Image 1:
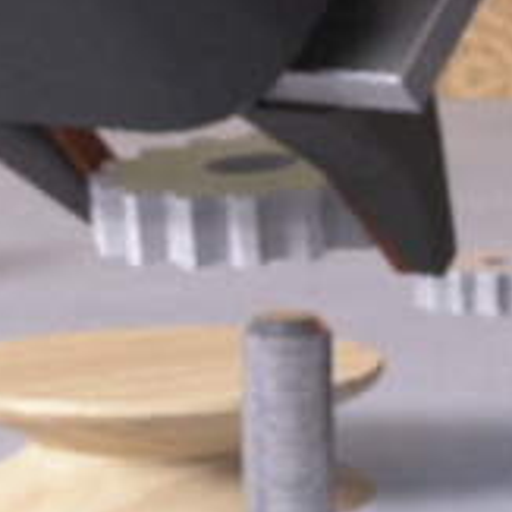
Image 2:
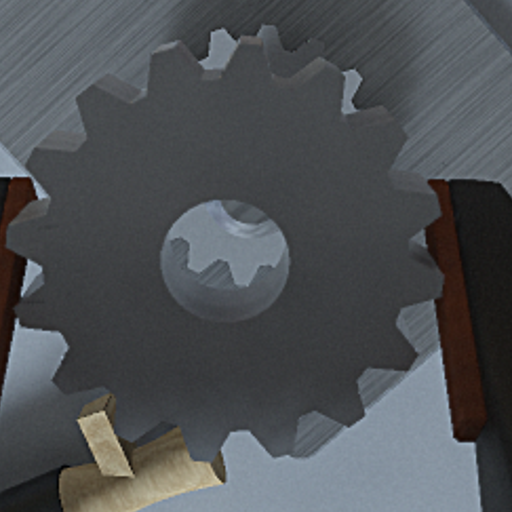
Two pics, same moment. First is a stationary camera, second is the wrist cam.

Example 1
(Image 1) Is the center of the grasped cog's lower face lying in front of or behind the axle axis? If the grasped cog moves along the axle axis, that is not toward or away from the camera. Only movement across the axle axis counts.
In front
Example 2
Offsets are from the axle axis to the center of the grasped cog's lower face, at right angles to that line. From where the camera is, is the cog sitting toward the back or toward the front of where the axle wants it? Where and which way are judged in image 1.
front
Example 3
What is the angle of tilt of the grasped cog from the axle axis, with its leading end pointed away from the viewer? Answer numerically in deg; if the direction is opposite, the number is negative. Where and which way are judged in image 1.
+5.0
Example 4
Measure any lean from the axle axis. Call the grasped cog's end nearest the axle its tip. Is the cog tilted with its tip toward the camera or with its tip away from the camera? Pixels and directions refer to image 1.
It's tilted 5.0° with its tip away from the camera.
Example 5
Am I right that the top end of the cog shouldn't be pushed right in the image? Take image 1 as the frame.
No
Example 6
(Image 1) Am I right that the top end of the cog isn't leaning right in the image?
Yes
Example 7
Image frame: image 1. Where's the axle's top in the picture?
(286, 315)
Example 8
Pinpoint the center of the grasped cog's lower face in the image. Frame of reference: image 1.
(256, 230)
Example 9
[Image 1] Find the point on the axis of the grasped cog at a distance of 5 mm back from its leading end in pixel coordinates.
(253, 191)
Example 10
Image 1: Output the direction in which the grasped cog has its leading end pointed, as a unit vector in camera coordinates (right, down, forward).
[0.06, 0.97, 0.22]
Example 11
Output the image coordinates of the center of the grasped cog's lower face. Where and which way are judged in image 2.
(227, 234)
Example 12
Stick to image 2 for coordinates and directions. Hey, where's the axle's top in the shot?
(251, 191)
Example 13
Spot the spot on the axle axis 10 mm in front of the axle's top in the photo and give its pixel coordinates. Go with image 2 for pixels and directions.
(250, 206)
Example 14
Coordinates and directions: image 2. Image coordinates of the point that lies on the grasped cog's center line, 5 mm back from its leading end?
(226, 249)
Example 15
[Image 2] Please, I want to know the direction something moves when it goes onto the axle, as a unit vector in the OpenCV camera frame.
[0.02, -0.08, 1.00]
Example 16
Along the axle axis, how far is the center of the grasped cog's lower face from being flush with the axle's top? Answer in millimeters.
11 mm
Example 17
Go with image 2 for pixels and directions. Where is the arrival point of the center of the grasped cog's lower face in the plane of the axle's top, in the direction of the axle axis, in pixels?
(231, 215)
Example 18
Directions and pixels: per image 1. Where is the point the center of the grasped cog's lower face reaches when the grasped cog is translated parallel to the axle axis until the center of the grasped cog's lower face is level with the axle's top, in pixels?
(258, 316)
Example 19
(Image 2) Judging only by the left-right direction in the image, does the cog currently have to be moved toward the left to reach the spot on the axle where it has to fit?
No
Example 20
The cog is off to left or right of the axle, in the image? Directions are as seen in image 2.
Left
